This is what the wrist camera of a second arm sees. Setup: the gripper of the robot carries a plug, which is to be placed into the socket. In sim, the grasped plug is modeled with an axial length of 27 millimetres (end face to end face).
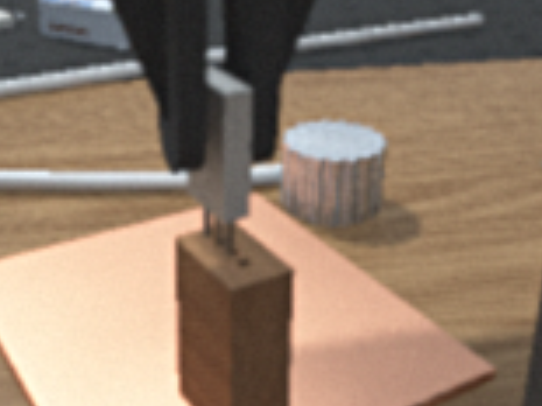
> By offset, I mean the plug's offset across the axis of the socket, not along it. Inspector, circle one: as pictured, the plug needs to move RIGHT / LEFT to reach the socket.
Right
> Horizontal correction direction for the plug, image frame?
right
